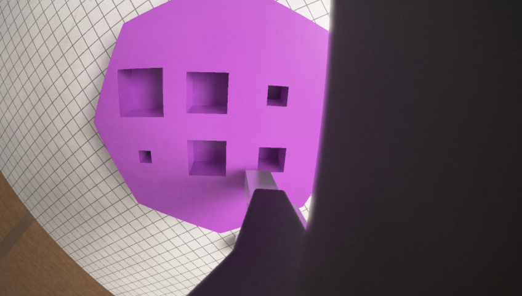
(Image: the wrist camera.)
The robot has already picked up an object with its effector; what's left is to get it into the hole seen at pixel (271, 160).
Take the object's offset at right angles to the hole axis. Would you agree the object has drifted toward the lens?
No

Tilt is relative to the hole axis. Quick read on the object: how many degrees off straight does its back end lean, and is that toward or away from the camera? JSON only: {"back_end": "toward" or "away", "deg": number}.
{"back_end": "toward", "deg": 8}

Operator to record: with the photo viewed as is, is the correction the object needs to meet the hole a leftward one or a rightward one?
Rightward

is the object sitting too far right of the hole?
no

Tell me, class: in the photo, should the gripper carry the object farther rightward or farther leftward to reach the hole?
It should carry it farther rightward.
